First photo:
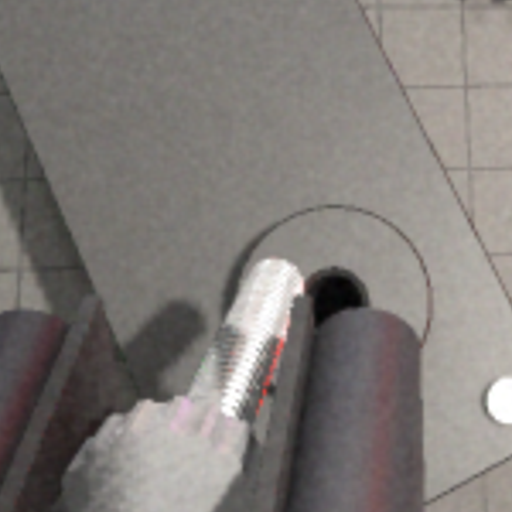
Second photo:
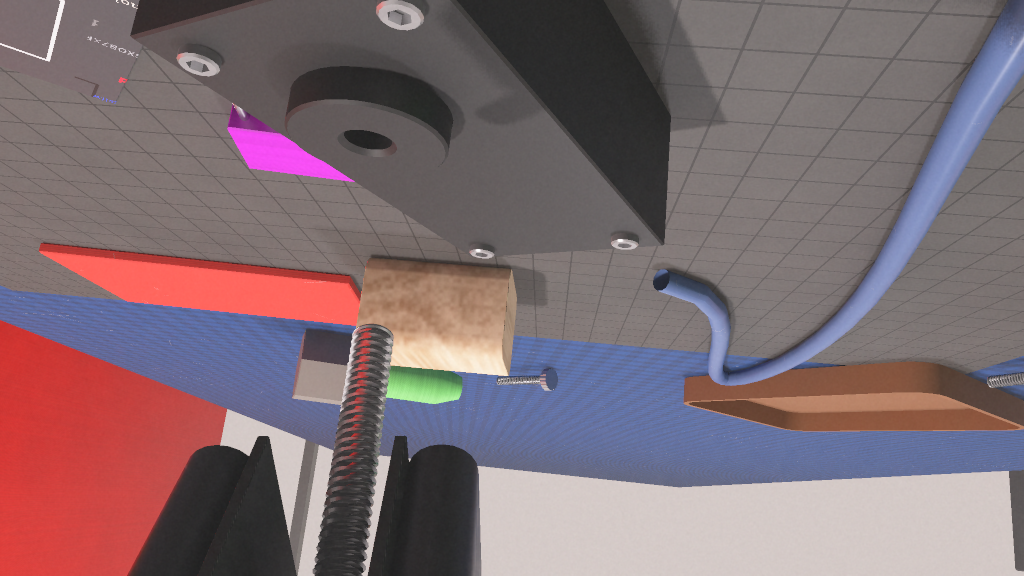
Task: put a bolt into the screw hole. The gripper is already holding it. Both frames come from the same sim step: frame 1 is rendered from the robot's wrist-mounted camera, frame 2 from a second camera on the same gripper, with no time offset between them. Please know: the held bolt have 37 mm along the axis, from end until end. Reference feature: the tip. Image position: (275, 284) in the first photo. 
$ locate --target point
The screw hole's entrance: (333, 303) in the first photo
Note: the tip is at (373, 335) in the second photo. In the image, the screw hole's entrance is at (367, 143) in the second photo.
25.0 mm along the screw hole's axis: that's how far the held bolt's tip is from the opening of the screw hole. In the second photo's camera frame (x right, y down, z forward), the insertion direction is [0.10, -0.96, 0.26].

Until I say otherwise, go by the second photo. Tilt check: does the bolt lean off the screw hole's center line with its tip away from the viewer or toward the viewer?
away

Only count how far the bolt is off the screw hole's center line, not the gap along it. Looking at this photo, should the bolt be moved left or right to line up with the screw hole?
It should be moved left.

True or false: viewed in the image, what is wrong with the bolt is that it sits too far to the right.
True

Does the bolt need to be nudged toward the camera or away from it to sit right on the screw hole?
Away from it

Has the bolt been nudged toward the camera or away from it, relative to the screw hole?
Toward it
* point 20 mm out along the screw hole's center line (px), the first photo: (331, 282)
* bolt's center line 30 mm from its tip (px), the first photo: (193, 463)
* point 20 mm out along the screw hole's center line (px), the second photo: (342, 293)
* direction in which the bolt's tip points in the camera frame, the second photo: [0.00, -0.75, 0.66]
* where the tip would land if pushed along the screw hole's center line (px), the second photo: (402, 144)
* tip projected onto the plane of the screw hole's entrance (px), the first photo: (288, 310)
